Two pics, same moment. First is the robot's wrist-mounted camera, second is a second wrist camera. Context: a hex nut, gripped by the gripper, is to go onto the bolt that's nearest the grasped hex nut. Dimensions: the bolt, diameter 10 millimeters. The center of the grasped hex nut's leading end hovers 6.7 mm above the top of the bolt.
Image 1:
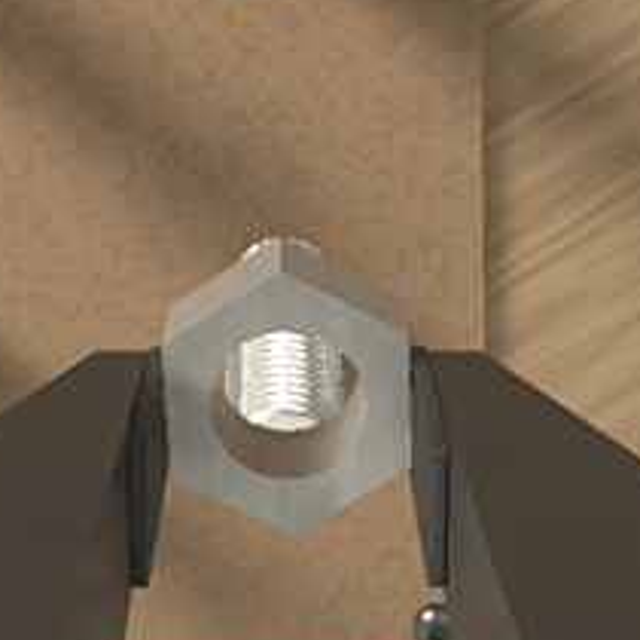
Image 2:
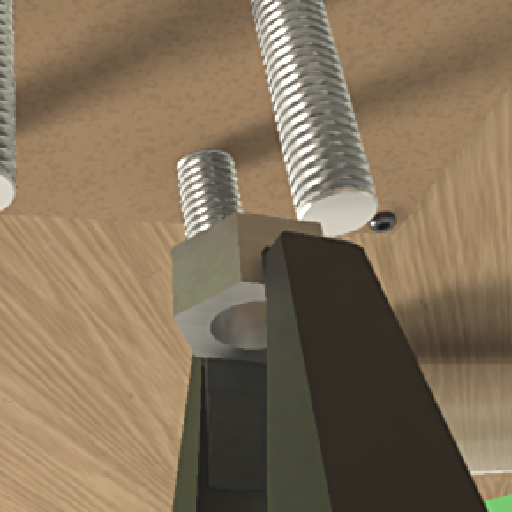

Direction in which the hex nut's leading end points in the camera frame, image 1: [0.00, -0.24, 0.97]
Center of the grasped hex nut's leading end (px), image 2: (254,256)
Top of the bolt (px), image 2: (338,215)
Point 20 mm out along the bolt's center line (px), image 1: (285,617)
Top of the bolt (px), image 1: (284,467)
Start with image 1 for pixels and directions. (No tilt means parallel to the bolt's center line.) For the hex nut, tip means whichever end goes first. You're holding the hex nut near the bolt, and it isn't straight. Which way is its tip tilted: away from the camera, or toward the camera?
away
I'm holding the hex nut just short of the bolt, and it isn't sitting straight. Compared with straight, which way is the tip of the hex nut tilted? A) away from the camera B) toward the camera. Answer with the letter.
A
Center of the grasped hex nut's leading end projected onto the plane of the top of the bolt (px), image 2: (244,205)
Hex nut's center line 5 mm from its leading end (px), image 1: (287,386)
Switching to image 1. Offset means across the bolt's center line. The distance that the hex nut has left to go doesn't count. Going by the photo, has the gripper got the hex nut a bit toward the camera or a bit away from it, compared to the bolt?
A bit toward the camera, 12.1 mm.
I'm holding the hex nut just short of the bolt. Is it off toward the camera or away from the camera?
It's off toward the camera.
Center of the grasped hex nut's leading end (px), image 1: (287,361)
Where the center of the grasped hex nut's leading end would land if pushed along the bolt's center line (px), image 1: (287,322)
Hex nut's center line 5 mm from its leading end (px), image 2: (257,296)
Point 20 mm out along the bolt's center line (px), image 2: (377,371)
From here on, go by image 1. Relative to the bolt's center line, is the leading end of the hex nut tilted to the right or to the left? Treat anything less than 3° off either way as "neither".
neither
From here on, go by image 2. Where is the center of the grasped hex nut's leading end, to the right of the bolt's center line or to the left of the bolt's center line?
Left
